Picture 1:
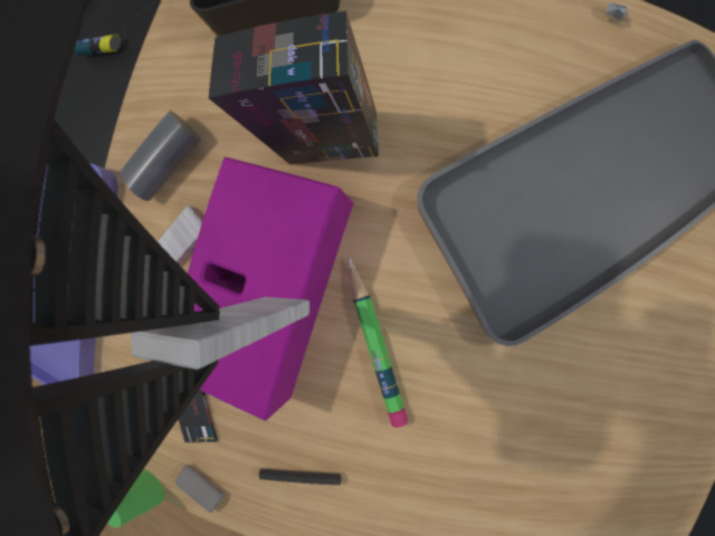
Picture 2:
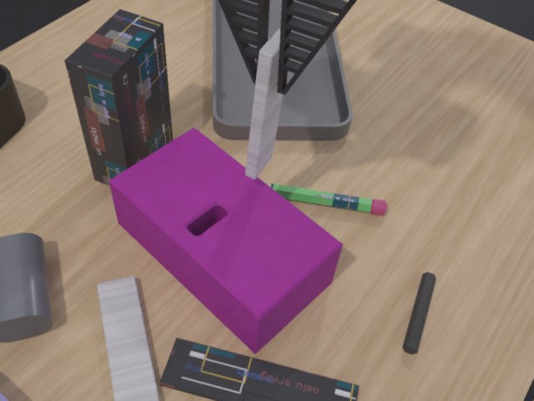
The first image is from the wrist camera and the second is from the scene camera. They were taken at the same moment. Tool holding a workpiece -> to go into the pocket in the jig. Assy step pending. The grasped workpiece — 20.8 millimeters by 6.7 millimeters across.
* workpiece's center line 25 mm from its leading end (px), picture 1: [262, 314]
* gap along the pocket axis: 12 mm
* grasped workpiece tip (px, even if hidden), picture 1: [286, 305]
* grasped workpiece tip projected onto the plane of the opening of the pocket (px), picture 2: [257, 179]
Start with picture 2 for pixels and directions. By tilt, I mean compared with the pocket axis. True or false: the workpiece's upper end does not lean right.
false
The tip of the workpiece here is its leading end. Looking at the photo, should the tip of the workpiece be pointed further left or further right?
It should be pointed further right.
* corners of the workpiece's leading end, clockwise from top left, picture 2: [263, 152], [271, 156], [254, 179], [246, 175]
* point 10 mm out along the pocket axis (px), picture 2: [207, 207]
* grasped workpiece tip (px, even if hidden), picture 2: [258, 165]
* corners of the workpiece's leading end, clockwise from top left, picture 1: [265, 298], [308, 301], [307, 313], [265, 310]
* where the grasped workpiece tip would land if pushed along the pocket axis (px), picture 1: [295, 304]
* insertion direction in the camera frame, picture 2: [-0.06, 0.62, 0.78]
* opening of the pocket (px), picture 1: [222, 278]
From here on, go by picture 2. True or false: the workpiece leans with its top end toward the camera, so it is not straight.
True
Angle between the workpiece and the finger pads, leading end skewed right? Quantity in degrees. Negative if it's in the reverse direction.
-4.9
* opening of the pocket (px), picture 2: [207, 218]
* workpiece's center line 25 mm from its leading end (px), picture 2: [263, 134]
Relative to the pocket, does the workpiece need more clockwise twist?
Yes.
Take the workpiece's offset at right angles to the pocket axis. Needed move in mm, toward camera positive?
28 mm
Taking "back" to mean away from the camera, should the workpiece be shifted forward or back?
forward
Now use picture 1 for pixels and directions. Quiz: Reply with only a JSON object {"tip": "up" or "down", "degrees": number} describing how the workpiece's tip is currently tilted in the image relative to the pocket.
{"tip": "up", "degrees": 2.7}
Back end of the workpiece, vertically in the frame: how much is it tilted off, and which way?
2.7°, down
